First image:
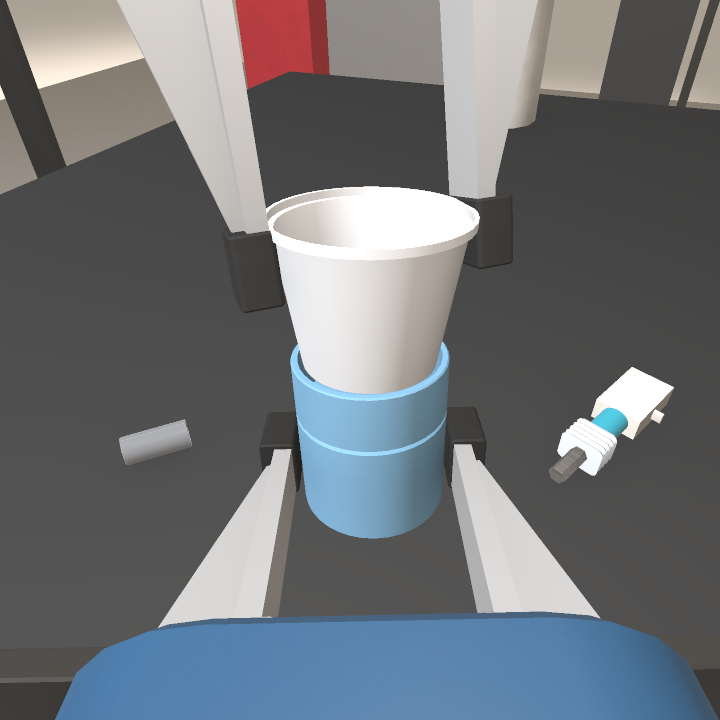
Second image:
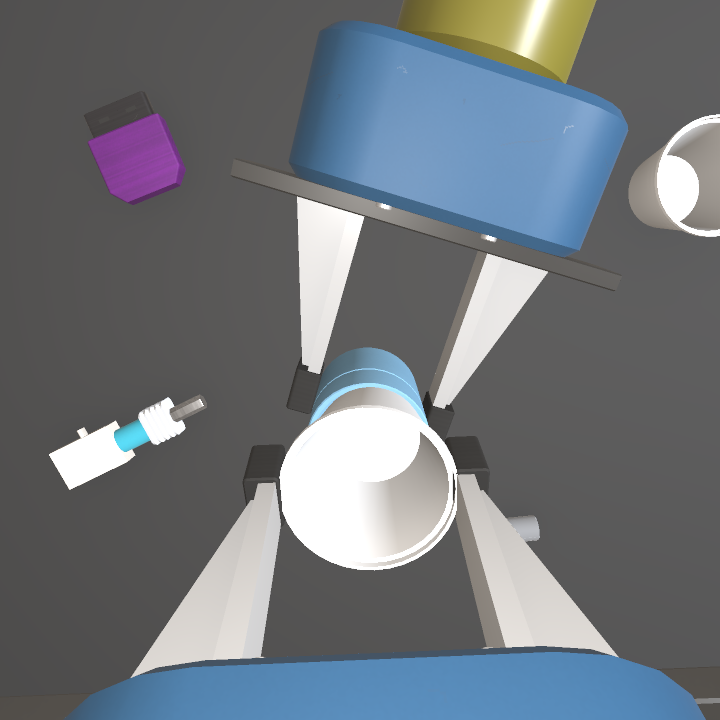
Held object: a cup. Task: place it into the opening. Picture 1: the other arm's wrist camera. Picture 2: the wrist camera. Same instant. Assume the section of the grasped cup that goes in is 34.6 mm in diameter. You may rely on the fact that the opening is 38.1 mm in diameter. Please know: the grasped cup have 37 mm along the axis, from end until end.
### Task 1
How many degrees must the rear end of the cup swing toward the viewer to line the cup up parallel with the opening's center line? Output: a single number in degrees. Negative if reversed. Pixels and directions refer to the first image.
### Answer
1
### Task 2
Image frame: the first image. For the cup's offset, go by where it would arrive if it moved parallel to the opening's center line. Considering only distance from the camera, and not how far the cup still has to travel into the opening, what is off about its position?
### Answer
It is too close to the camera
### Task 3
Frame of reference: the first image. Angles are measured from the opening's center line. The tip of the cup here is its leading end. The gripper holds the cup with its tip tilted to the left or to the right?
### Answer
The tip is tilted to the left.
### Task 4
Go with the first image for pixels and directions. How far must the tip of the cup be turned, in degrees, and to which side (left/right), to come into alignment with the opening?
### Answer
2 degrees, right
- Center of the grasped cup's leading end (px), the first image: (369, 356)
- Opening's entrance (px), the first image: (369, 353)
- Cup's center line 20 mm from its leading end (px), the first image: (369, 284)
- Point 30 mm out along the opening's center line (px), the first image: (366, 243)
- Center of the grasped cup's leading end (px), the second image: (370, 436)
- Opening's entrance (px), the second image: (368, 442)
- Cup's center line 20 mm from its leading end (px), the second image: (369, 463)
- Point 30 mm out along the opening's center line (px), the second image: (369, 486)
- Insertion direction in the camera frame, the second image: [0.01, -0.27, 0.96]
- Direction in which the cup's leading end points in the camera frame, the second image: [0.03, -0.27, 0.96]
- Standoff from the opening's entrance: 0.7 mm
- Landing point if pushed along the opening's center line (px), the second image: (370, 435)
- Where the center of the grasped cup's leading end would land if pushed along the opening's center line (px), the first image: (369, 358)
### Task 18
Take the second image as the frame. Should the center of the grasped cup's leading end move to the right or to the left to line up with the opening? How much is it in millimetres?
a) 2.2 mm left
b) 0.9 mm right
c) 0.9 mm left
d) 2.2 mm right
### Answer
c
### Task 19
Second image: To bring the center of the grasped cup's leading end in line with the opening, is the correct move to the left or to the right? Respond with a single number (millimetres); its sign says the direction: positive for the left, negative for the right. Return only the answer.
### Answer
0.9
